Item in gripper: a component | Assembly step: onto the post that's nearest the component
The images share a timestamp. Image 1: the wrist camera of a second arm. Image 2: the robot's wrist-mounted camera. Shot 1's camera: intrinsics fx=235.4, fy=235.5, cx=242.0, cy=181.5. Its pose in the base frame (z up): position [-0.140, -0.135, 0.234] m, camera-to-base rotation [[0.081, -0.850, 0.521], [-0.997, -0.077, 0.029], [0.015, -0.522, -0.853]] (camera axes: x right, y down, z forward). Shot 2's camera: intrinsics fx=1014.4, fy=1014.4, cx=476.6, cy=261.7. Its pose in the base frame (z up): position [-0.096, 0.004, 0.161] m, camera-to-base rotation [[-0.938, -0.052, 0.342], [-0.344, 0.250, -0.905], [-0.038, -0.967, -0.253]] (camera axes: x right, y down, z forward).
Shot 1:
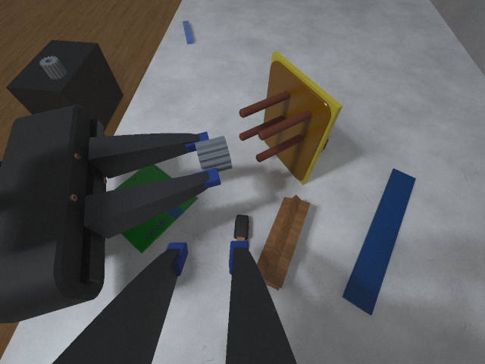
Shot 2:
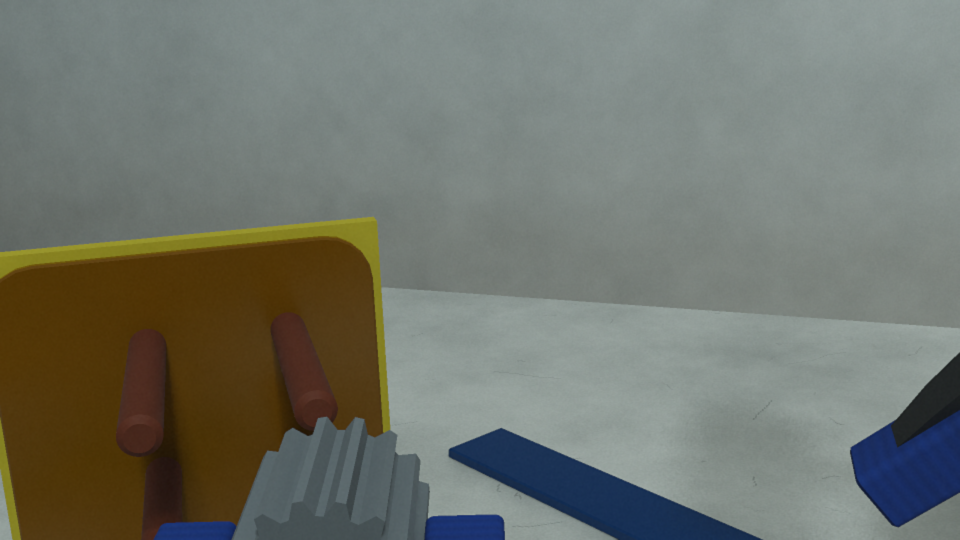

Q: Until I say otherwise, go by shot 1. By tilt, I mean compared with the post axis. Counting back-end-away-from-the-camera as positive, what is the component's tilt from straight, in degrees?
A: 13 degrees
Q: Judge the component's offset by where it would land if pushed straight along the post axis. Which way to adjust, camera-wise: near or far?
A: Near.
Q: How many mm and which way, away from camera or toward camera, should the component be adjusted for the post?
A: 1 mm toward the camera.
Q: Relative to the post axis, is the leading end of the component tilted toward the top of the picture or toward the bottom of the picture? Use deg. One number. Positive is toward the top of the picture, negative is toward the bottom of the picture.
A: -10
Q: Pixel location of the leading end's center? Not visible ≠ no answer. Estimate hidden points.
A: (228, 152)
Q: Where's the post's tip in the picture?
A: (259, 136)
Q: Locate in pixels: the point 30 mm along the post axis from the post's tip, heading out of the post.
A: (227, 151)
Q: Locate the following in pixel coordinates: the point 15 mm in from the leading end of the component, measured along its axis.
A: (209, 157)
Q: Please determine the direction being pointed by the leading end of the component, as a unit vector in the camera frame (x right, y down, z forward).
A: [0.96, -0.26, 0.09]
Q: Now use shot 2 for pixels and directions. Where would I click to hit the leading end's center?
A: (342, 494)
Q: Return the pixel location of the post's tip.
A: (317, 413)
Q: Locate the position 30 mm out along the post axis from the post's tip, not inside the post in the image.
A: (343, 488)
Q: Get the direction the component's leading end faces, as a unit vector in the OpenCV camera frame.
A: [0.00, -0.32, 0.95]
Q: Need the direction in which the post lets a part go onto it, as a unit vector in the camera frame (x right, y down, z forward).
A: [-0.28, -0.23, 0.93]
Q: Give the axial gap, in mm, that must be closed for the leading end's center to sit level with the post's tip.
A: 29 mm
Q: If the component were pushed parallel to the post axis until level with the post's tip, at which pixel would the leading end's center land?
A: (317, 419)
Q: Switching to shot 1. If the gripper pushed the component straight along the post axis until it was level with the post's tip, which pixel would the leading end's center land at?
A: (259, 137)
